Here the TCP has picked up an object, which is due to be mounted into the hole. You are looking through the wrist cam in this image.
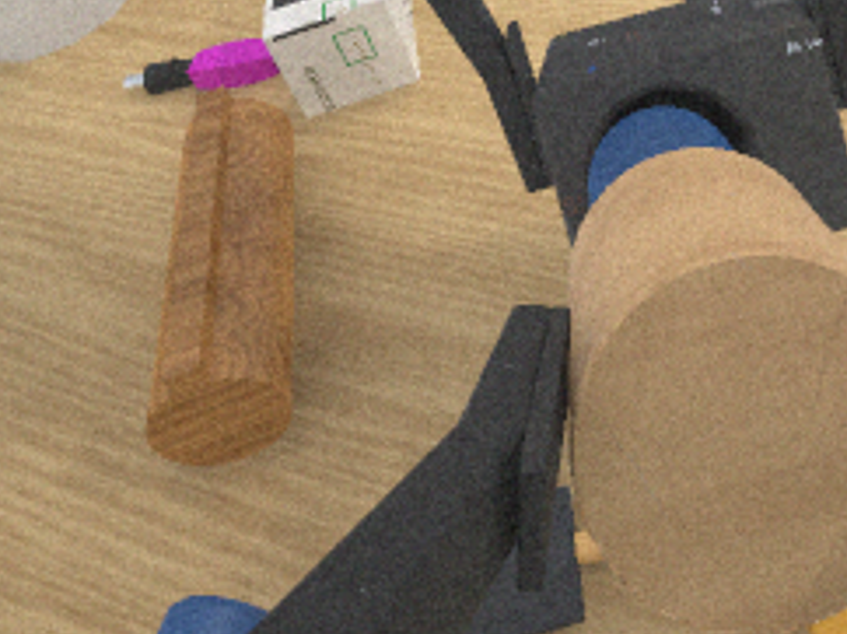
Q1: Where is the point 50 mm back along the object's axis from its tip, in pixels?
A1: (692, 259)
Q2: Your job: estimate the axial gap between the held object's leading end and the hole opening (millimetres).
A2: 6.2 mm
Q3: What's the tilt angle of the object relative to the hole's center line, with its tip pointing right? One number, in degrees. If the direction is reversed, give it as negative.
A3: -4
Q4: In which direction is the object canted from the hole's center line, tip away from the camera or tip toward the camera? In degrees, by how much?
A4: away, 5°
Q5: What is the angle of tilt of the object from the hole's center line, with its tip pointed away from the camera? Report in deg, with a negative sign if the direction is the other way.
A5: 5
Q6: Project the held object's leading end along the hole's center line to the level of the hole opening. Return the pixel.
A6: (661, 169)
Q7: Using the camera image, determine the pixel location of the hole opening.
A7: (673, 169)
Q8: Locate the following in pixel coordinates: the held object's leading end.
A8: (662, 179)
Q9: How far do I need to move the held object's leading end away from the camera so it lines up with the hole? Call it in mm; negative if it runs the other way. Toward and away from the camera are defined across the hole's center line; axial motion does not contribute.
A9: 0.4
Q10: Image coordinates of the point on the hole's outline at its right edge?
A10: (752, 159)
